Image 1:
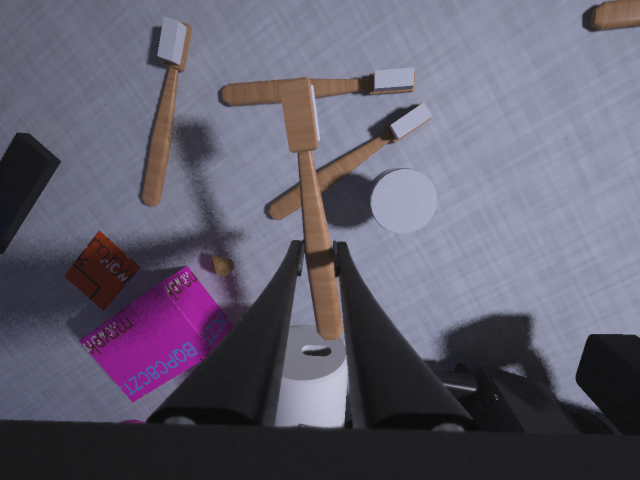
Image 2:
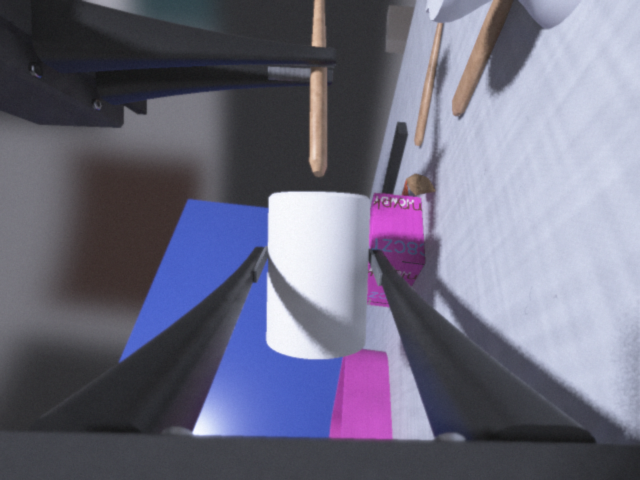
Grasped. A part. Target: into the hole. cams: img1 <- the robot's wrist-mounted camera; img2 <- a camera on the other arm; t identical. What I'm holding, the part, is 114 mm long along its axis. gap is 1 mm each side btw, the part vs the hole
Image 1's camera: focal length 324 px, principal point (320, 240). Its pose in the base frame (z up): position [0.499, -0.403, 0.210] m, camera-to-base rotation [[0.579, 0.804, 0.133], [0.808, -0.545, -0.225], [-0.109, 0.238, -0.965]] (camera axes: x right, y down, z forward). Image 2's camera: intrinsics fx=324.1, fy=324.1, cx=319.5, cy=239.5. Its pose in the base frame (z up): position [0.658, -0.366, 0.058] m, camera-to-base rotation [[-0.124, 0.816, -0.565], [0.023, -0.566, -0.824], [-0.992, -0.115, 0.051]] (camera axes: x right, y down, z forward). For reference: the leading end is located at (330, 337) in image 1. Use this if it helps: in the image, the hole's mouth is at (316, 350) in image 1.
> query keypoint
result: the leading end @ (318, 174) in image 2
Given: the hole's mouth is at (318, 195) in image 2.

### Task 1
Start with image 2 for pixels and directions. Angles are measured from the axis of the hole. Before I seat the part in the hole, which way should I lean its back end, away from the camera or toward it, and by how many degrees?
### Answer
Toward the camera, by 9.0 degrees.
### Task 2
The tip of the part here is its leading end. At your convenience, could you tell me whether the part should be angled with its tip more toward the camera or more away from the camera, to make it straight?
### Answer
Away
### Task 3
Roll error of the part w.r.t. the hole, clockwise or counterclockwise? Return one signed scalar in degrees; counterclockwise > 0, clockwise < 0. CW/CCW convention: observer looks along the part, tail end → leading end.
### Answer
-9.2
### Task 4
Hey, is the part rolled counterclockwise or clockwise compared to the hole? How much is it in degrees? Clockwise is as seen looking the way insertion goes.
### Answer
clockwise, 9.2°
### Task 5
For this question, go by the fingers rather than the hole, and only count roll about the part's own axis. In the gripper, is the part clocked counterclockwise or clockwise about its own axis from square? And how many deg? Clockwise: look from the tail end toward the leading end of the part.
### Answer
clockwise, 11.8°
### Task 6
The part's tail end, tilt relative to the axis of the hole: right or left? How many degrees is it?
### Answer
left, 0.9°
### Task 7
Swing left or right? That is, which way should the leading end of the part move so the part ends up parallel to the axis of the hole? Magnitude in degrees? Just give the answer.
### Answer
left, 0.9°
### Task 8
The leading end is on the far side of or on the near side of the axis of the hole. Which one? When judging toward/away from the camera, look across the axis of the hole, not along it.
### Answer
near side
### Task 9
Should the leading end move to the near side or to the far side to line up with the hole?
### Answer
far side
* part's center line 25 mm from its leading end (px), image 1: (324, 292)
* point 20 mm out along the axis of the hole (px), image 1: (317, 315)
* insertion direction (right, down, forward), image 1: [-0.03, 0.94, 0.33]
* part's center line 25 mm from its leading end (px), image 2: (318, 115)
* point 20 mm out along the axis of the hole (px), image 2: (319, 148)
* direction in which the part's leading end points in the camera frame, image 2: [-0.01, 0.99, -0.10]
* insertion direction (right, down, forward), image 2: [-0.03, 1.00, 0.05]
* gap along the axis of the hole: 8.1 mm
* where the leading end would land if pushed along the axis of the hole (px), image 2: (317, 193)
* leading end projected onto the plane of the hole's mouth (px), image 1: (330, 351)
